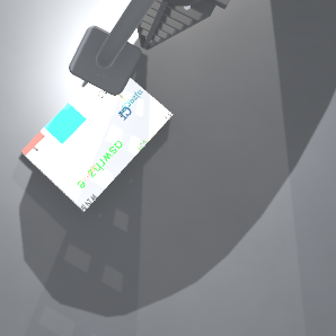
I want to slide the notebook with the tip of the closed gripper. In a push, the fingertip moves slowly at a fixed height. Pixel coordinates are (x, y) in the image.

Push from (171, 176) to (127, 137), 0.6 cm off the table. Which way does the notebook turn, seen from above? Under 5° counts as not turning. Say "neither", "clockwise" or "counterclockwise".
counterclockwise
